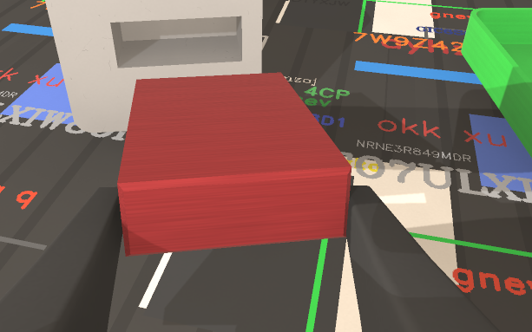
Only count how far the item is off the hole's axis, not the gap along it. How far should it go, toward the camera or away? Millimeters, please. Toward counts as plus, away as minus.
+1.7 mm
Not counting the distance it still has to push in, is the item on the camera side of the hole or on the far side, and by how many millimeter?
On the far side, 1.7 mm.
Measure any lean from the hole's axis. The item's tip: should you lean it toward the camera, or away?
toward
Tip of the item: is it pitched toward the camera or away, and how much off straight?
Away, 14°
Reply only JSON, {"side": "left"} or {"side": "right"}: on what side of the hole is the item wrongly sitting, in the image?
{"side": "right"}
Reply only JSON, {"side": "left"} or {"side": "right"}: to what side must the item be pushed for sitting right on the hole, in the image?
{"side": "left"}
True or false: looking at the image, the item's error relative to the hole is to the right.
True
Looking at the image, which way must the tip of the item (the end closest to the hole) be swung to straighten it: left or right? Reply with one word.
right
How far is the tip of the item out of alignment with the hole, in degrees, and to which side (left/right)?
2 degrees, left
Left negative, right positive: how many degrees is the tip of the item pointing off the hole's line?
-2°
